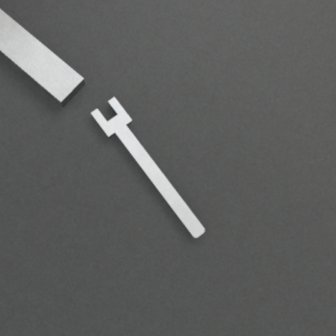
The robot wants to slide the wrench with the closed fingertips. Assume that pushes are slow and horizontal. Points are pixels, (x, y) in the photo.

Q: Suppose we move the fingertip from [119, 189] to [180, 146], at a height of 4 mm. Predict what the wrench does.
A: It slides, and turns counterclockwise by about 25° (seen from above).
